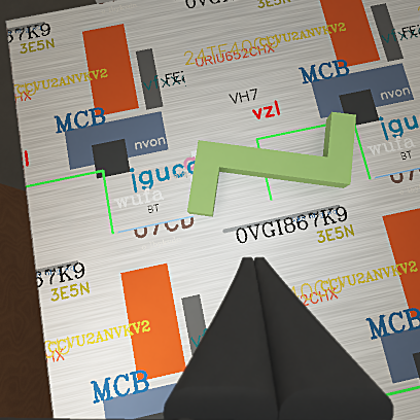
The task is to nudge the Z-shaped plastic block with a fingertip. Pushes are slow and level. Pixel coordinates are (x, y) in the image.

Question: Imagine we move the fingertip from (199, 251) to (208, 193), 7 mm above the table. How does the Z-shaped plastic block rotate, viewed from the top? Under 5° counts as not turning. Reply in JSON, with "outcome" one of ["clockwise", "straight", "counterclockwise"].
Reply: {"outcome": "clockwise"}

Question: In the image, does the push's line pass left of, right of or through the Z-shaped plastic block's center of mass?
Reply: Left of it
